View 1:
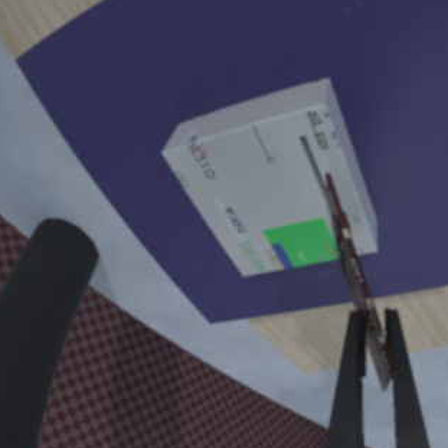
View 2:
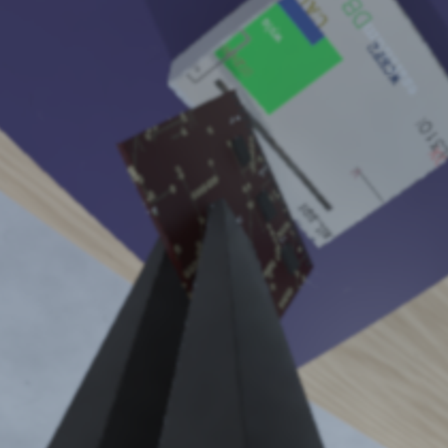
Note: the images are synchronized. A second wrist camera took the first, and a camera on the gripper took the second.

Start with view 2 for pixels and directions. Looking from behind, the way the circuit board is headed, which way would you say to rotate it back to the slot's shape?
Counterclockwise.
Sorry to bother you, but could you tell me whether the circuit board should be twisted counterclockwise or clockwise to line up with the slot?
Counterclockwise
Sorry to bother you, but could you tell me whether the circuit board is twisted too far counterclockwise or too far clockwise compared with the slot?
Clockwise
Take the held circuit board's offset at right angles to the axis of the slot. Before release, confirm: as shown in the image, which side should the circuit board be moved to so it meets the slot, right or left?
Right
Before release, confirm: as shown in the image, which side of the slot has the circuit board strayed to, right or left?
Left
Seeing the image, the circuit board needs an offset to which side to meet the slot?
The right
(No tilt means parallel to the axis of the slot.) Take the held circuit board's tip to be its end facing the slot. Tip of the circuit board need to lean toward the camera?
Yes
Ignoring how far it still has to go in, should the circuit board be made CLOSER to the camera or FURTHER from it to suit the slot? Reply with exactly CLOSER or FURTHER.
CLOSER
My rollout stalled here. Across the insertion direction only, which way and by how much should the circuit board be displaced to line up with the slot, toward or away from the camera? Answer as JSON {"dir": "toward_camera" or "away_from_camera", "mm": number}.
{"dir": "toward_camera", "mm": 2.3}
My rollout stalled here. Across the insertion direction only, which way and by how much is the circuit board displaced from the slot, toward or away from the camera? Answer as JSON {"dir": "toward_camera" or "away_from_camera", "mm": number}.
{"dir": "away_from_camera", "mm": 2.3}
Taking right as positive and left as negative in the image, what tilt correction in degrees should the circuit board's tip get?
-21°
